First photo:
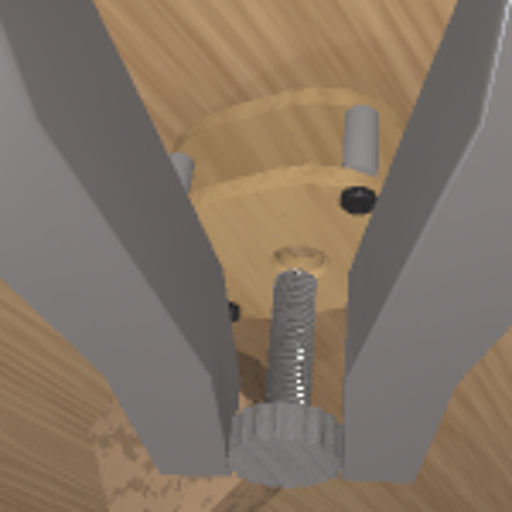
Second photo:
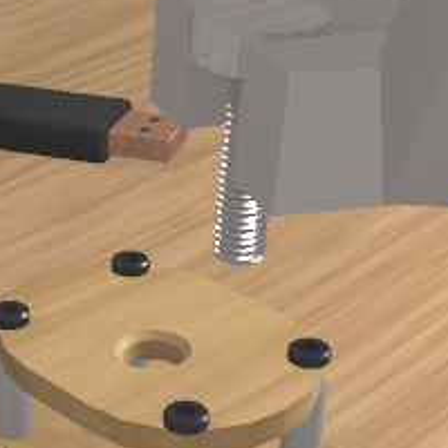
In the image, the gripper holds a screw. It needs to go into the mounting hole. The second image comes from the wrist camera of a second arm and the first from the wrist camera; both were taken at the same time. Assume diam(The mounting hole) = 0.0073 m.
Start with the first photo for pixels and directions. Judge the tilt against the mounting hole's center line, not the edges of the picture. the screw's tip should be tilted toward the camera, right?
yes
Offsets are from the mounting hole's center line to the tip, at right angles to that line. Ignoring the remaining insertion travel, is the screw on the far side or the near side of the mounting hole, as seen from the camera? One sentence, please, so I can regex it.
It is on the near side.
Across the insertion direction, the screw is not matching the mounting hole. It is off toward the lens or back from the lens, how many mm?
Toward the lens, 10.2 mm.
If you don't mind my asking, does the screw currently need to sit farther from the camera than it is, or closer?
farther
